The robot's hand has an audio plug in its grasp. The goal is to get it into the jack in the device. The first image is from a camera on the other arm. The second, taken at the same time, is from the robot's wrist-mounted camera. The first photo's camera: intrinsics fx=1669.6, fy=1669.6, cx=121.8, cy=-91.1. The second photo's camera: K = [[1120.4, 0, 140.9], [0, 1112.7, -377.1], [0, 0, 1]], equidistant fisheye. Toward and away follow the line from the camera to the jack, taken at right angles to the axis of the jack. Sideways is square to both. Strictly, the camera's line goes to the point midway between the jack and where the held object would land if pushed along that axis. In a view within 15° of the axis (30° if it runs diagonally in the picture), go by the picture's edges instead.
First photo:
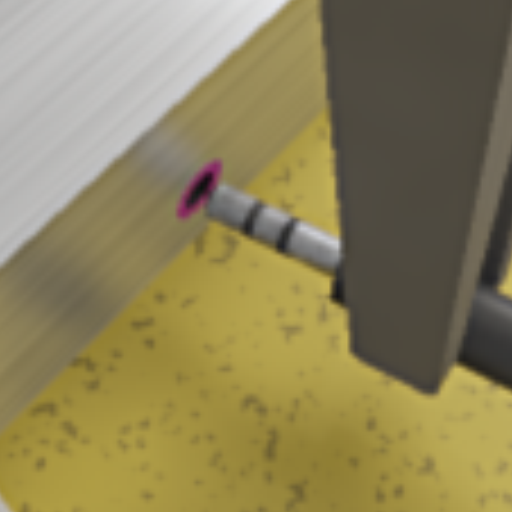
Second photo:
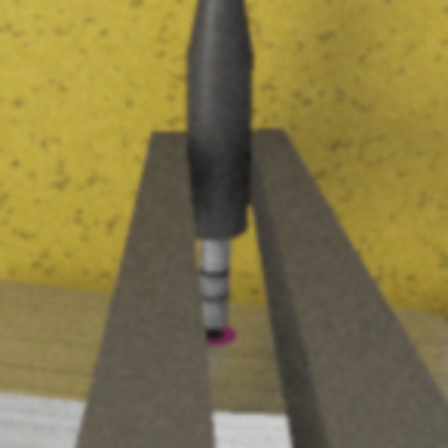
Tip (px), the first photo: (211, 198)
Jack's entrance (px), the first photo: (199, 189)
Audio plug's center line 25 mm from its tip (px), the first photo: (465, 321)
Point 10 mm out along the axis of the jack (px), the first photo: (286, 252)
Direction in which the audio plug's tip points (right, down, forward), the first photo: [-0.83, -0.34, 0.44]
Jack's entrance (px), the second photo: (208, 332)
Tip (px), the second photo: (213, 323)
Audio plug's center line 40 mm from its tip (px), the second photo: (220, 14)
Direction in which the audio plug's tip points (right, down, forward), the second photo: [0.00, 1.00, 0.00]
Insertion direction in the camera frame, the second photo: [-0.13, 0.99, -0.11]
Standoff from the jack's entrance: 2 mm
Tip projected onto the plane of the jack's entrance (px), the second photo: (211, 334)
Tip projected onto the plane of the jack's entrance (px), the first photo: (198, 188)
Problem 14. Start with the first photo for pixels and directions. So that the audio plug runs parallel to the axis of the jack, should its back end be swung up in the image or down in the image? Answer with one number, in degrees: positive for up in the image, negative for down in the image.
-9
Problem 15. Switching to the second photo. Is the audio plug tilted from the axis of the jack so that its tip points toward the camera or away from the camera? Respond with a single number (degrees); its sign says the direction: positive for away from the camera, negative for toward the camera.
+7
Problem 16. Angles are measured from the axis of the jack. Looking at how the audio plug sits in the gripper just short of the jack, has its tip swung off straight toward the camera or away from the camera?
Its tip has swung 7° away from the camera.
